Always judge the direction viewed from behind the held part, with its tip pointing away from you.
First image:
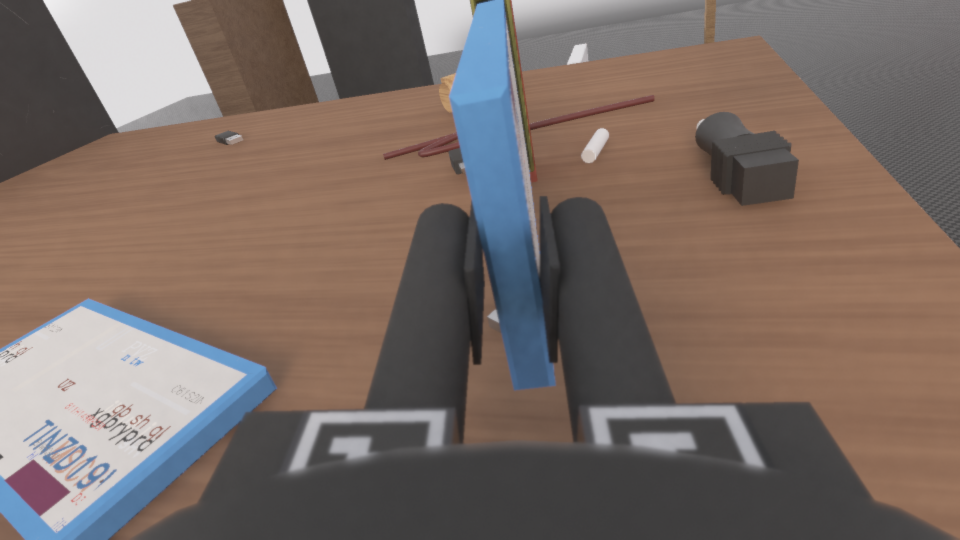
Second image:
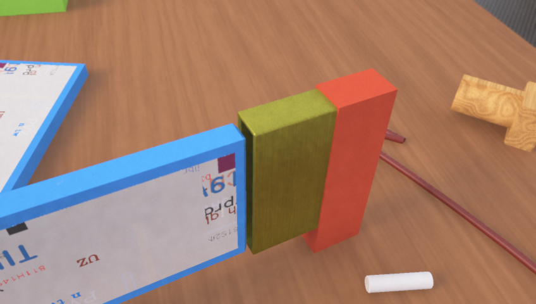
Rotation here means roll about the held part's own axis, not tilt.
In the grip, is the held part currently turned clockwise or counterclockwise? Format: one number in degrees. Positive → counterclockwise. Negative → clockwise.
+7
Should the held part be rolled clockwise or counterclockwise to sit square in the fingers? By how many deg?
7° clockwise
